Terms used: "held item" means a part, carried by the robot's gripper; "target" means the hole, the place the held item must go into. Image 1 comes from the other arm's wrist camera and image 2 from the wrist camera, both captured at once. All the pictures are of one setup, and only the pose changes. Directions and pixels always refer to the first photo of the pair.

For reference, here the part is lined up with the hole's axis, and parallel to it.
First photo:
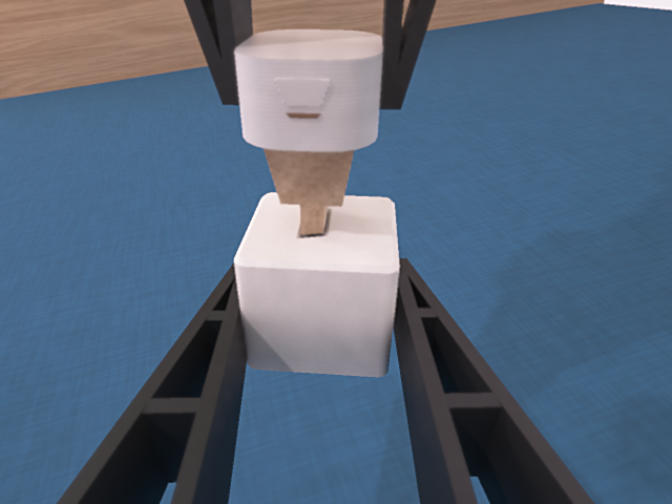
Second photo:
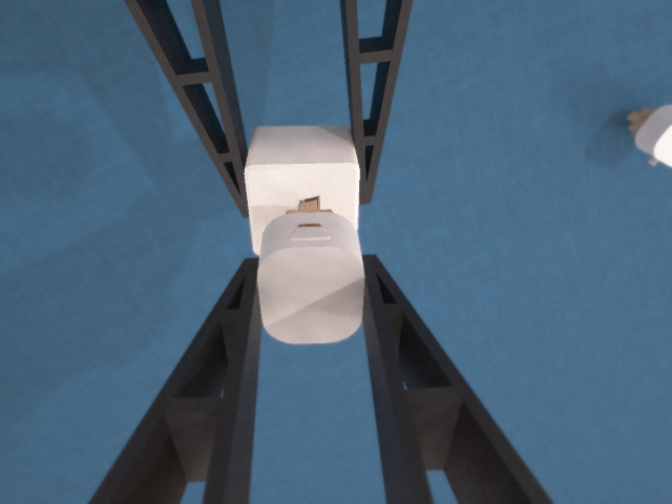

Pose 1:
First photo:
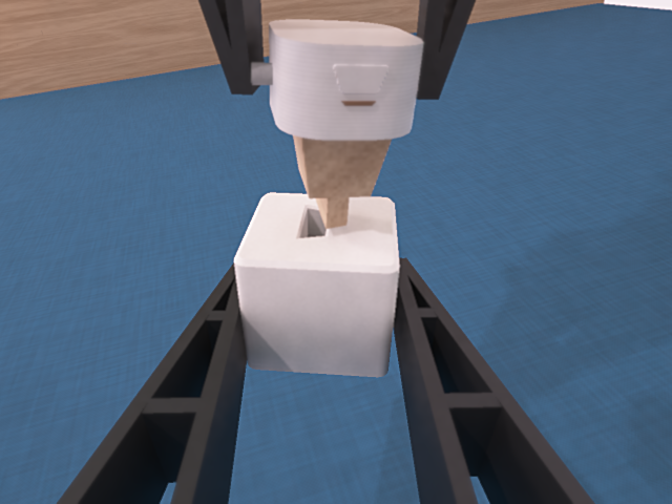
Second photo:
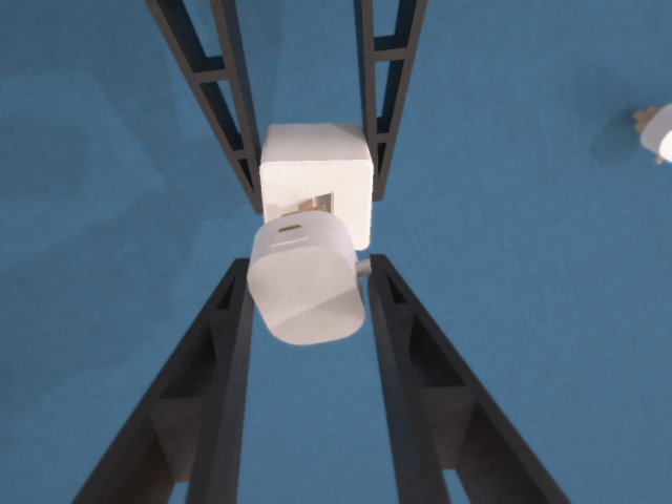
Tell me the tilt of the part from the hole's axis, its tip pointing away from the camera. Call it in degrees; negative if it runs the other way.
-1

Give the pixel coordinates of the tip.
(331, 214)

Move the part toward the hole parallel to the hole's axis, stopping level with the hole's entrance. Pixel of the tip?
(331, 223)

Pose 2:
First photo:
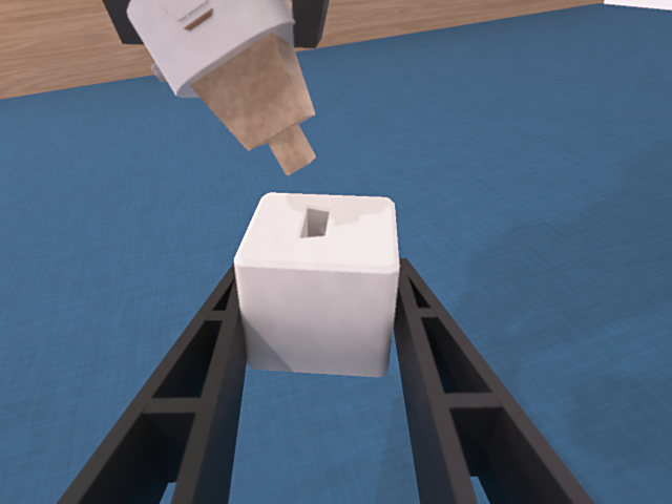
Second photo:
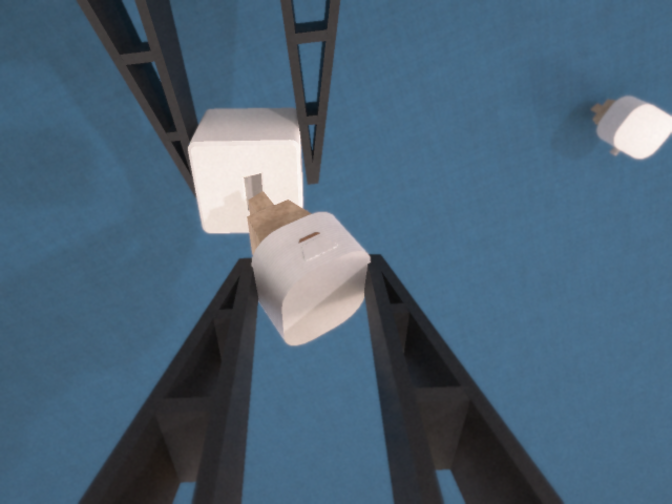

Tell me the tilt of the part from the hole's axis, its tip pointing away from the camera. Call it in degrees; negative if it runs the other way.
-20

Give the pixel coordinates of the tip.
(302, 165)

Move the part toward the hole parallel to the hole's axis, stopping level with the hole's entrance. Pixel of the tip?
(304, 226)

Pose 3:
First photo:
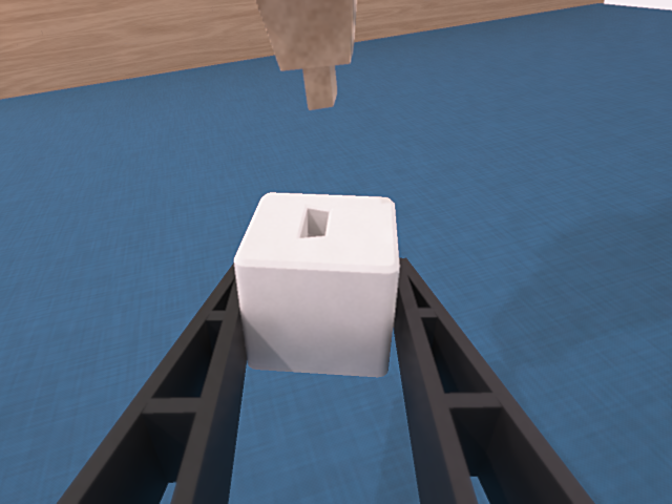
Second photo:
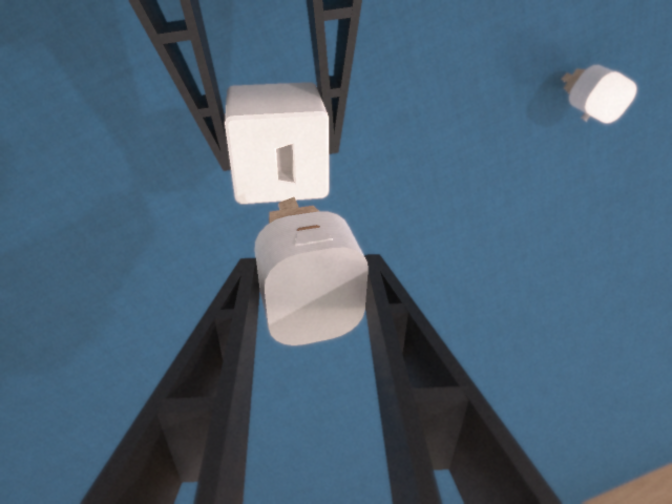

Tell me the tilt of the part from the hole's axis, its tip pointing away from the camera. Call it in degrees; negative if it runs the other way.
-2

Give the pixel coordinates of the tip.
(324, 101)

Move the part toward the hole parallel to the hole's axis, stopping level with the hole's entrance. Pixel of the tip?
(324, 213)

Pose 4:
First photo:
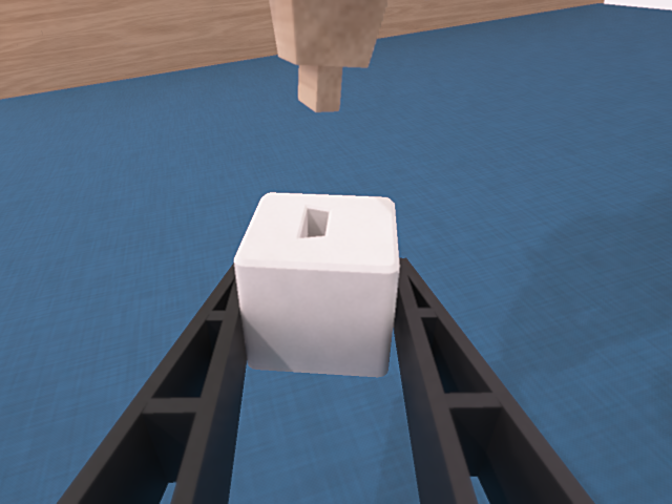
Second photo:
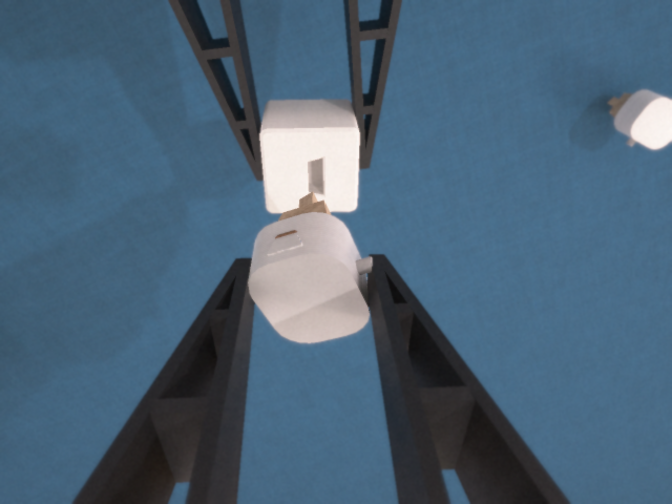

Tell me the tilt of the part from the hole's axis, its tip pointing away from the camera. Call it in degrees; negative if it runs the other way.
-7

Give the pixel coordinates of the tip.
(318, 106)

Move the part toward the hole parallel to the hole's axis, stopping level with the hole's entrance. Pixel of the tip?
(319, 227)

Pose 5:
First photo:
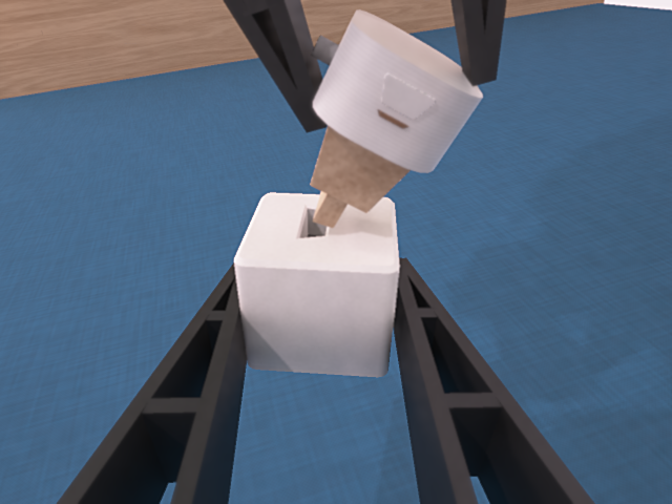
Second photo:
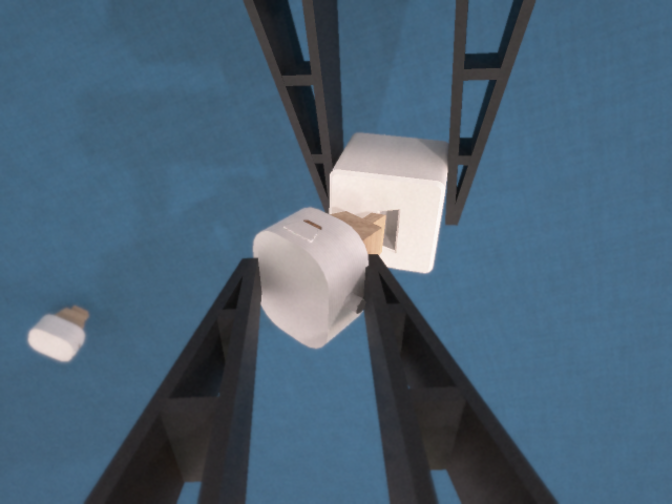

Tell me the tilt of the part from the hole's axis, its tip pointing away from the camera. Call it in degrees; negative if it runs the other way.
3

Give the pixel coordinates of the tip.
(325, 211)

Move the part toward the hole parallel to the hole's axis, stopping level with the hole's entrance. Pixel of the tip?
(325, 224)
